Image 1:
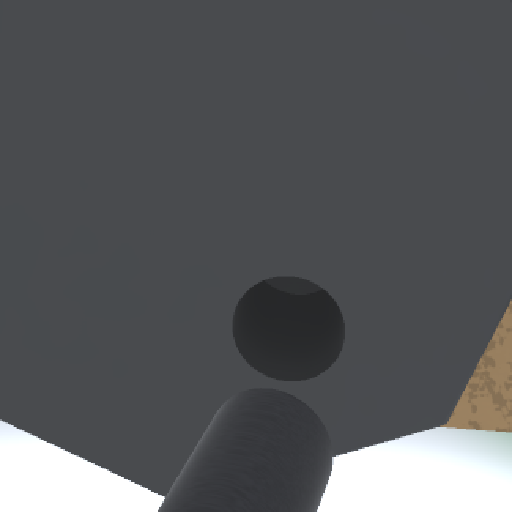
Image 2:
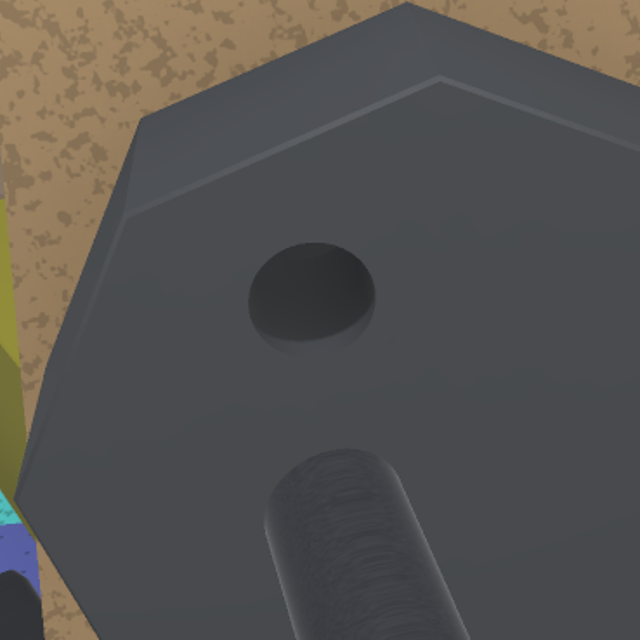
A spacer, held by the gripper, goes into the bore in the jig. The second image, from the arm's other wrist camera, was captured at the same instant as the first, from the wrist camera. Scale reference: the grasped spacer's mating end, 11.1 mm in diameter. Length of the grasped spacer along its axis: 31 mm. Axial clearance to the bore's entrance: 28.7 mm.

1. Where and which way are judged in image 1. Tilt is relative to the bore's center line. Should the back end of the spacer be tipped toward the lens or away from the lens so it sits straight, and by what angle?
Away from the lens, 3°
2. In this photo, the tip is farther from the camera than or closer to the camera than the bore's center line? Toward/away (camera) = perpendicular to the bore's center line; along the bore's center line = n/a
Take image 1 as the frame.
Closer
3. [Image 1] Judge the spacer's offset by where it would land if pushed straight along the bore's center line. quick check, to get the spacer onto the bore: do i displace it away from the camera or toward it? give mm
away from the camera, 3.1 mm
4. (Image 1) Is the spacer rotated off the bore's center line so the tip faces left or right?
Right
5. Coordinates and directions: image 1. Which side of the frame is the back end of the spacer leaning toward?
Left
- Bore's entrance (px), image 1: (288, 329)
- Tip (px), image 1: (270, 449)
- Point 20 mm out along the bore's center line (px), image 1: (276, 428)
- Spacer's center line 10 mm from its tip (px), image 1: (241, 509)
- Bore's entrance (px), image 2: (312, 300)
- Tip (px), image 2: (334, 509)
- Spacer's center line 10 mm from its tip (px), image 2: (366, 598)
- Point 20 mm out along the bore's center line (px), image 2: (325, 413)
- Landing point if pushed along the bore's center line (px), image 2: (313, 329)
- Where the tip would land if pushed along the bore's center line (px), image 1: (288, 302)
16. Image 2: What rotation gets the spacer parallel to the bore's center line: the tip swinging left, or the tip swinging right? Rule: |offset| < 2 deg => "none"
Right
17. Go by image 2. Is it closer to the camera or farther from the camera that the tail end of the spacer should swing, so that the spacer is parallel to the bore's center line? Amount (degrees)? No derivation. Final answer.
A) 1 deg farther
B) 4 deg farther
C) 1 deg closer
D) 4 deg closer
D
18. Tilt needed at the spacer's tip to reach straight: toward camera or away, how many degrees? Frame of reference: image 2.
Away, 4°
